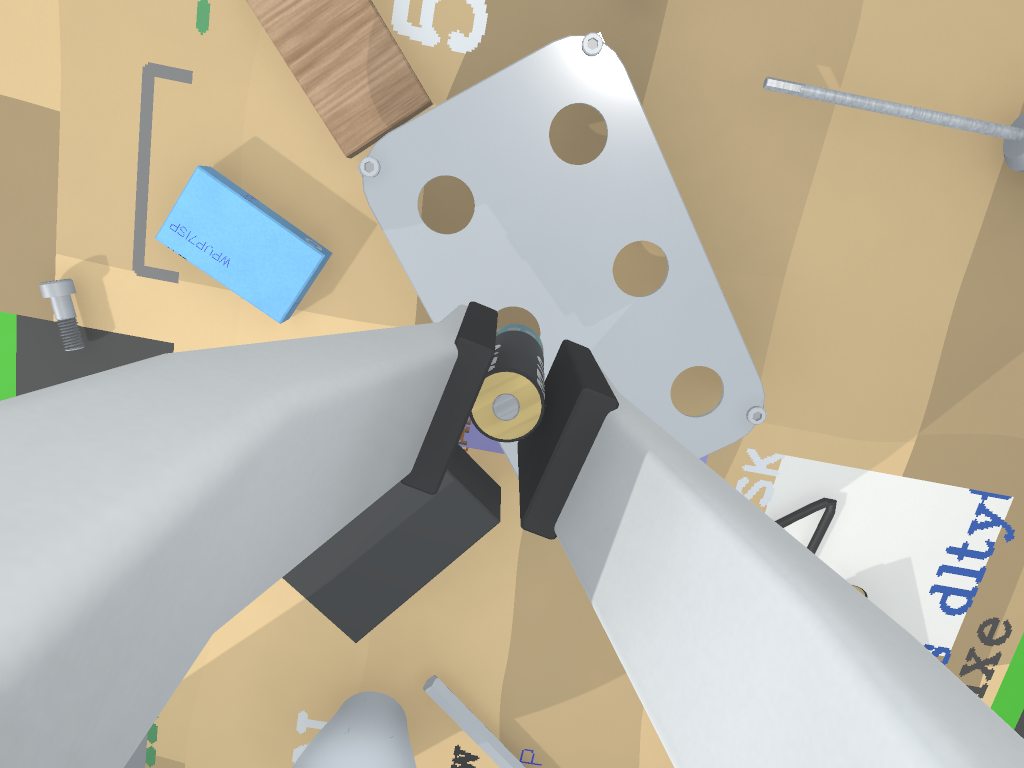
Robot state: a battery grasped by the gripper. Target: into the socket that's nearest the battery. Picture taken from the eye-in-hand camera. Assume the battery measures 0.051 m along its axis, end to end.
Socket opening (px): (512, 333)
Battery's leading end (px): (515, 351)
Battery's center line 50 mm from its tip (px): (506, 406)
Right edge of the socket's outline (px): (540, 333)
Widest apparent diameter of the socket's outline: 55 px
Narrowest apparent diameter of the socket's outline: 53 px
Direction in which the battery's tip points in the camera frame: [0.04, -0.24, 0.97]
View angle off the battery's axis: 11.7°

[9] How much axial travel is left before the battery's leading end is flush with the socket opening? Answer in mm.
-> Hard to tell when looking along the axis: probably 7 to 28 mm. A look from the side would settle it.
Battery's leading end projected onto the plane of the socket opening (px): (514, 334)
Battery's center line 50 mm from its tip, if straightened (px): (518, 410)

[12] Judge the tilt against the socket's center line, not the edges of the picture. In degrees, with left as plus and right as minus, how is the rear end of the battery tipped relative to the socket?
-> +2.5°

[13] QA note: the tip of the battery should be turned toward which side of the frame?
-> Left

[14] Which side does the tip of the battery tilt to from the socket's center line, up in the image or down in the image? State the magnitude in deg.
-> Down, 1.0°

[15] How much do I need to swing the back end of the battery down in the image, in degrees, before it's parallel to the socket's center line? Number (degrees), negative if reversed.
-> 1.0
